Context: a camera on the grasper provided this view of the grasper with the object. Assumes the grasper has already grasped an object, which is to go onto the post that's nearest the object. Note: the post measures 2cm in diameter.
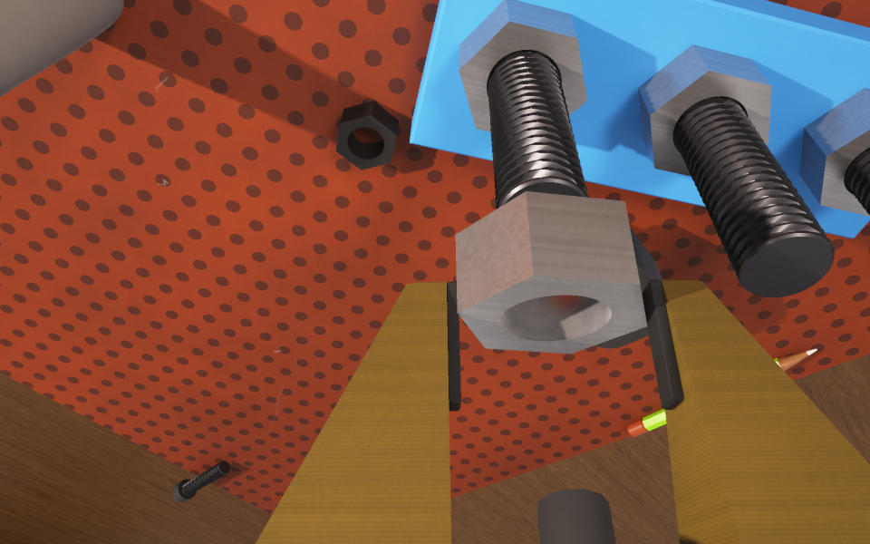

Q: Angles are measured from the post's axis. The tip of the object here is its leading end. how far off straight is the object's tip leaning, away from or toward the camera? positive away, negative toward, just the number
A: -18°

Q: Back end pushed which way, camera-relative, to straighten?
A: Toward the camera.

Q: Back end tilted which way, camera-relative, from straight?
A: Away from the camera.

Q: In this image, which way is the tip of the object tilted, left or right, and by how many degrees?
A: Right, 2 degrees
